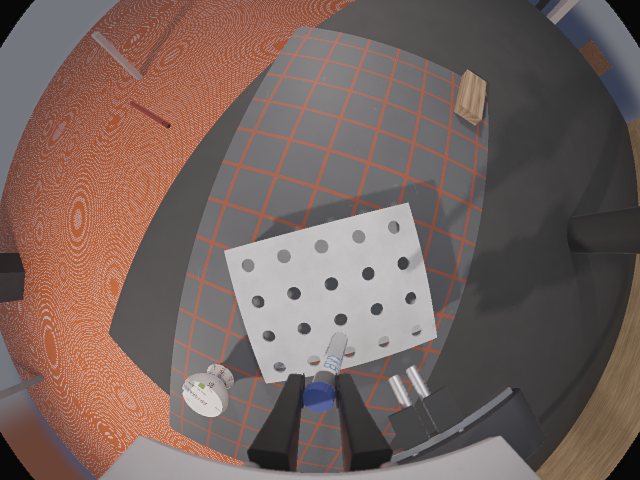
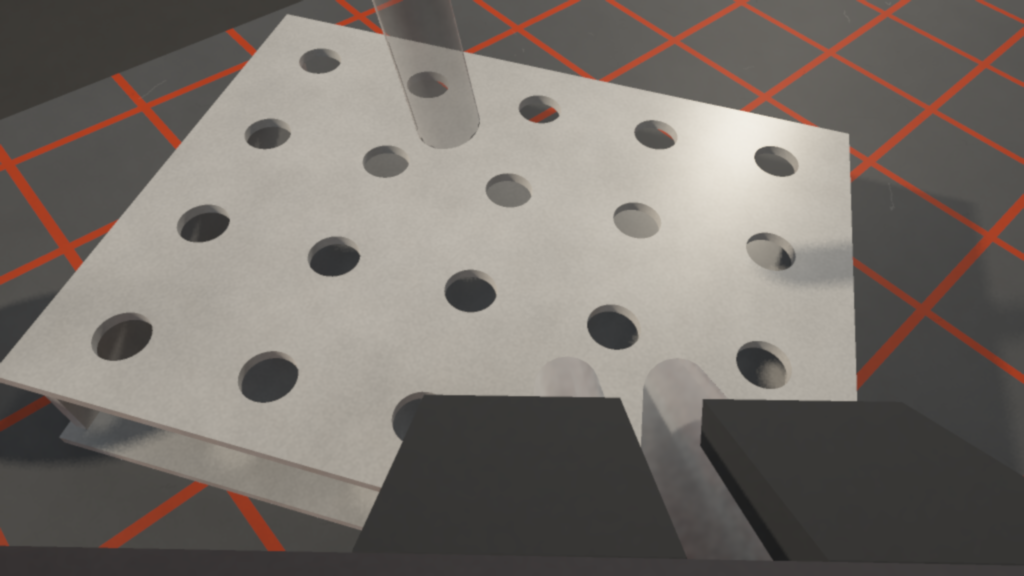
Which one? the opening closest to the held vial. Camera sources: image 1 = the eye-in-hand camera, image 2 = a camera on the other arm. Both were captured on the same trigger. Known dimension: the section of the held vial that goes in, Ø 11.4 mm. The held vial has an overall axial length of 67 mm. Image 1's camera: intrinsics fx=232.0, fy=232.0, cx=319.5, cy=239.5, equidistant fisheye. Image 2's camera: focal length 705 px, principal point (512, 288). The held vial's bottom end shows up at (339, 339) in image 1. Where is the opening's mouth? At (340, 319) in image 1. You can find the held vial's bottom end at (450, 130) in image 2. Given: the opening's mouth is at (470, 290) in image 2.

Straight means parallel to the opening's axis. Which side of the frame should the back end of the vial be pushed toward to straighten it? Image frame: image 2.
Right
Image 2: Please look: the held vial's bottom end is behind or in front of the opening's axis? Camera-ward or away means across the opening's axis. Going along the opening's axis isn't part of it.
behind
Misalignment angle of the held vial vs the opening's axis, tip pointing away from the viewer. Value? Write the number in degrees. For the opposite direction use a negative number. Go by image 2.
-4
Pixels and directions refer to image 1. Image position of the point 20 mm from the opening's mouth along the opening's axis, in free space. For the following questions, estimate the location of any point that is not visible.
(343, 327)
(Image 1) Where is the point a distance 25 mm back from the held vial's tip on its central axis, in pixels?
(333, 356)
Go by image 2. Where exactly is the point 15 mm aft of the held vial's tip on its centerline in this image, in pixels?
(428, 56)
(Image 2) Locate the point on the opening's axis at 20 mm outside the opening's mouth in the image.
(471, 233)
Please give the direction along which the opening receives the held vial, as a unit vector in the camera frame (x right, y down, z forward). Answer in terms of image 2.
[-0.06, 0.59, 0.80]
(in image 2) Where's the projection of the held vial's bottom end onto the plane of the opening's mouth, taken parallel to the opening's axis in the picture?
(453, 282)
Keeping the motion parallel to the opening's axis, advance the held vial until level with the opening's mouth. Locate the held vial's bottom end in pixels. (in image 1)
(335, 320)
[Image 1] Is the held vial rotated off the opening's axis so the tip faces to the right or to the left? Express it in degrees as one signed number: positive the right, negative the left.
13
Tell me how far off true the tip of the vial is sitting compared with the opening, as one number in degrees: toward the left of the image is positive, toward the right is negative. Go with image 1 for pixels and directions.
-13°
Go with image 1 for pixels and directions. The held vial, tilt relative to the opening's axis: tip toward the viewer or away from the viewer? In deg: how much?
0°
